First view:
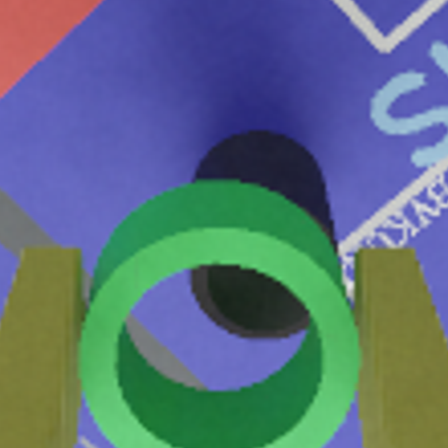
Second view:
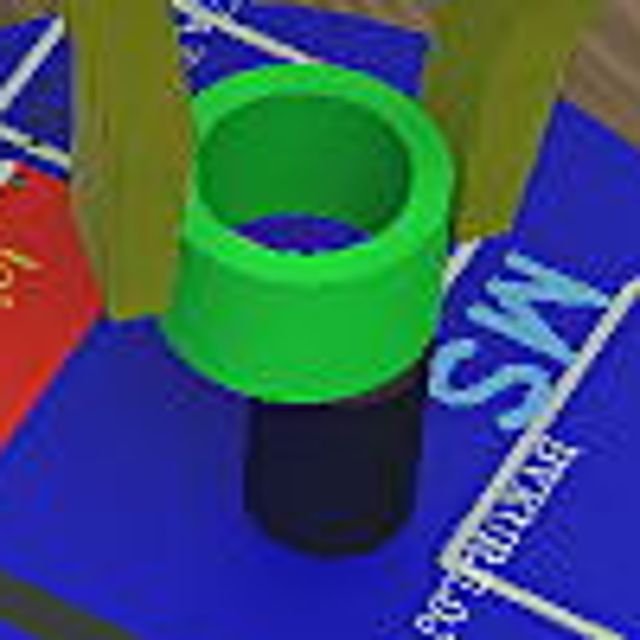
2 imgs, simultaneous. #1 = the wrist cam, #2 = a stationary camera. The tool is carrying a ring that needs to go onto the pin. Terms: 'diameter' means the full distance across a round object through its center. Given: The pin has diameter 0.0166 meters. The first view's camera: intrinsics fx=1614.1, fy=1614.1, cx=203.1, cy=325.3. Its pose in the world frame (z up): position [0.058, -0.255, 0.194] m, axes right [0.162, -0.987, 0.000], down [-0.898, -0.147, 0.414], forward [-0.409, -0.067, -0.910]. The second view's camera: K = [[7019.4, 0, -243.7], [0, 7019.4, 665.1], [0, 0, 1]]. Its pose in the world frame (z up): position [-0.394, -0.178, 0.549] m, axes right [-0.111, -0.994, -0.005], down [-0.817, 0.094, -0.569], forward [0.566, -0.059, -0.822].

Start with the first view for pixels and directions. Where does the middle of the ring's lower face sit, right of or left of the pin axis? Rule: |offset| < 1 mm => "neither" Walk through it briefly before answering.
Leading end at (217, 303), pin at (265, 278)
Gap along the axis ≈ 6.1 mm
Pushed straight on, it lands at (217, 280)
Its miss has a component of 48.5 px left
Scale that way ≈ 9.3 px/mm
Offset = 48.5 / 9.3 = 5.2 mm
Answer: Left

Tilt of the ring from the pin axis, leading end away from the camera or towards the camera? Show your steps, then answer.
If it were straight, the ring would be seen about 24° from end-on
It's seen about 20° from end-on
Its tail end leans 24 - 20 = 4° towards the camera, so its leading end points away from the camera
Answer: Away

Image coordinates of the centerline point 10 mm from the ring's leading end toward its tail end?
(218, 337)

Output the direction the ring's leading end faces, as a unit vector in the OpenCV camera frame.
[0.00, -0.35, 0.94]

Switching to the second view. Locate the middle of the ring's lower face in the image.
(297, 293)

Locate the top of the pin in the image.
(346, 320)

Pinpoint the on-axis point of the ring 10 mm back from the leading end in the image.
(301, 220)

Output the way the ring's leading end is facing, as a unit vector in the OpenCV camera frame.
[0.02, 0.62, 0.78]

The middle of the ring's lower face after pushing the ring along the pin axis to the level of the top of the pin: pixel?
(293, 334)
